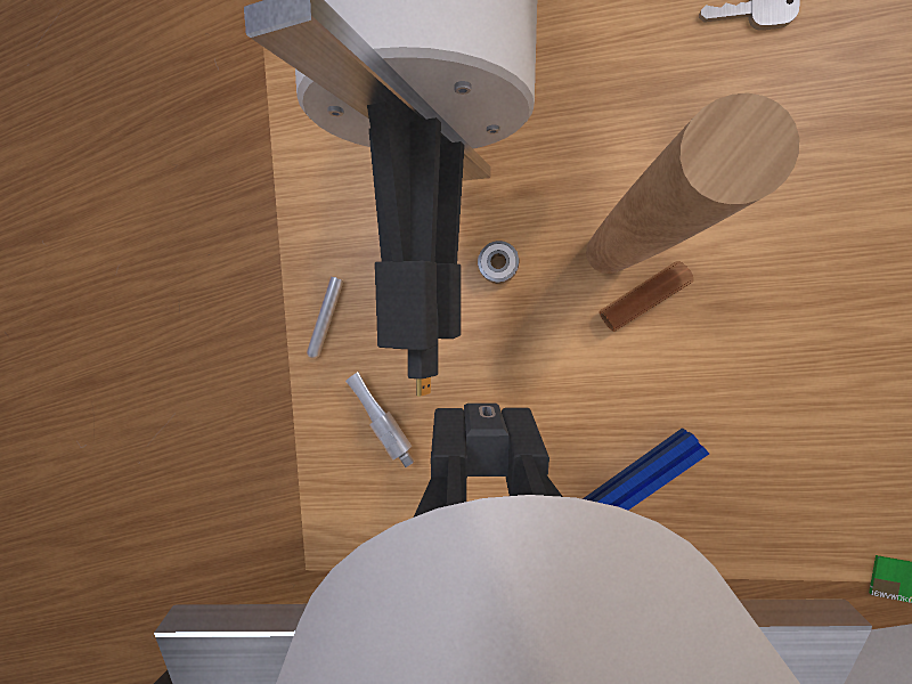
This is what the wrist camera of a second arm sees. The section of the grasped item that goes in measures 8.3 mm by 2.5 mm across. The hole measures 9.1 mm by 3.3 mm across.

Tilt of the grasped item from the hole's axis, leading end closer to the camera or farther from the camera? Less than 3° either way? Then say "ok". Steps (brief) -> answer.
If it were straight, the grasped item would be seen about 70° from end-on
It's seen about 79° from end-on
Its rear end leans 79 - 70 = 9° farther from the camera, so its leading end points closer to the camera
=> Closer

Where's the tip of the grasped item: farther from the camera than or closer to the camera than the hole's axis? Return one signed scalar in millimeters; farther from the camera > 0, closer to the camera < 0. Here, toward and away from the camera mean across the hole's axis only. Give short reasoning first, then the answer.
Leading end at (423, 394), hole at (487, 411)
Gap along the axis ≈ 2.9 mm
Pushed straight in, it lands at (423, 401)
Its miss has a component of 9.7 px farther from the camera
Scale that way ≈ 0.98 px/mm
Offset = 9.7 / 0.98 = 9.9 mm
=> 9.9

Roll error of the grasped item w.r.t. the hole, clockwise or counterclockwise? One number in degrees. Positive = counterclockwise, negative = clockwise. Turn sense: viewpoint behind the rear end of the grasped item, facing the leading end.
-29

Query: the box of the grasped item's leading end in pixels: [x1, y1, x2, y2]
[415, 392, 430, 396]

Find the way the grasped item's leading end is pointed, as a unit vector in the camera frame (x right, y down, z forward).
[0.00, 1.00, 0.05]

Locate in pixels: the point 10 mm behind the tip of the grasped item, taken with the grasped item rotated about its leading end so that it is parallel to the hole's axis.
(422, 369)

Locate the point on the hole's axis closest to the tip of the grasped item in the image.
(487, 403)
